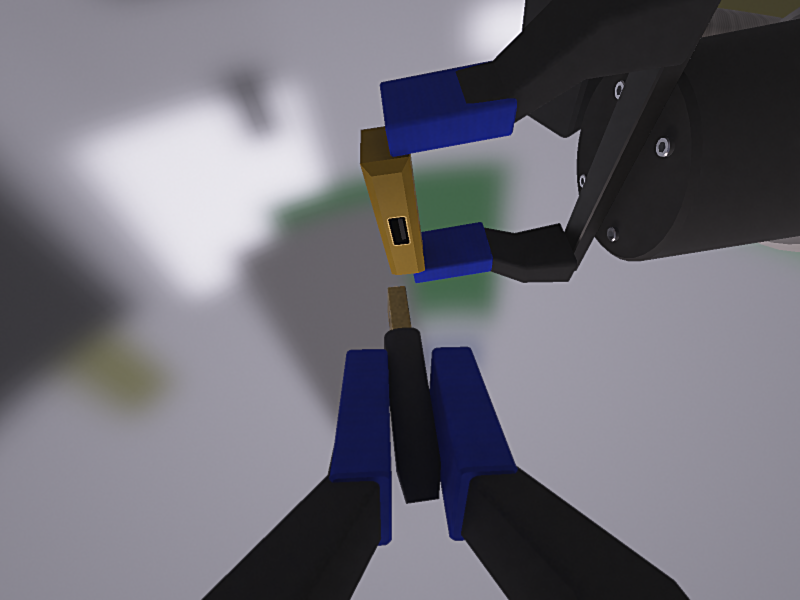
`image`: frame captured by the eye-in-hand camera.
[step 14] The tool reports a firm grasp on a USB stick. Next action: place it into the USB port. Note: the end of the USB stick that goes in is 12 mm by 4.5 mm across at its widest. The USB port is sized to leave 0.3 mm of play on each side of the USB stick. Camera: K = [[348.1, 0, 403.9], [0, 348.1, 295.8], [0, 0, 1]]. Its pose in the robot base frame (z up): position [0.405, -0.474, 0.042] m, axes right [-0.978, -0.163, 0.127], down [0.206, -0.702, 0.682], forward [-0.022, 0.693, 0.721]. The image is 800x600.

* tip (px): (395, 298)

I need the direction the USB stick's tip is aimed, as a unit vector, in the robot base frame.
[-0.07, 0.97, -0.23]
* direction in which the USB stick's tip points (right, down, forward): [-0.12, -0.85, 0.51]

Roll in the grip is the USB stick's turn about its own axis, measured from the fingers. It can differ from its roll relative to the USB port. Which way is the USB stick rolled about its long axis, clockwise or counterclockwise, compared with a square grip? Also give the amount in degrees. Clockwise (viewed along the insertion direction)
0.0°
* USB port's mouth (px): (399, 231)

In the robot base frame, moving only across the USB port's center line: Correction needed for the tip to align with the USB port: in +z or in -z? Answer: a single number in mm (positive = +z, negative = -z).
2.9

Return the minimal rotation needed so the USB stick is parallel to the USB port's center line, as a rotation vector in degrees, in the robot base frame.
[0, 1, 4]

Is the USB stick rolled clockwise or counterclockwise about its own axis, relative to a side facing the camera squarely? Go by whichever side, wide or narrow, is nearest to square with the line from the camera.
clockwise
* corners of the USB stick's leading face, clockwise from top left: (387, 286), (405, 285), (403, 308), (387, 310)

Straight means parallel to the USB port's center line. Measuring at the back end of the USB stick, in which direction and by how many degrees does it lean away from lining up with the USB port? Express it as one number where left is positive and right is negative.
-4.3°

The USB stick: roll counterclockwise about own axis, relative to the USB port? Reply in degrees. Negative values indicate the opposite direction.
-10.1

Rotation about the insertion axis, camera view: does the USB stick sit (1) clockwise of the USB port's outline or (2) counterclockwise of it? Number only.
1
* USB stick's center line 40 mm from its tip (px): (417, 466)

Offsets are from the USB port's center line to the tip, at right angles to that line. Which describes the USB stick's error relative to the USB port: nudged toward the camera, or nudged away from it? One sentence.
It's nudged toward the camera.

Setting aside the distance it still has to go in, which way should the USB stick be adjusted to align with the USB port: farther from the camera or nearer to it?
Farther

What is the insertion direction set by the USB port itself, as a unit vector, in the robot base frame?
[-0.14, 0.96, -0.23]
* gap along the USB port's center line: 25.0 mm
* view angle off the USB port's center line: 49.3°
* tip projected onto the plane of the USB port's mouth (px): (392, 225)
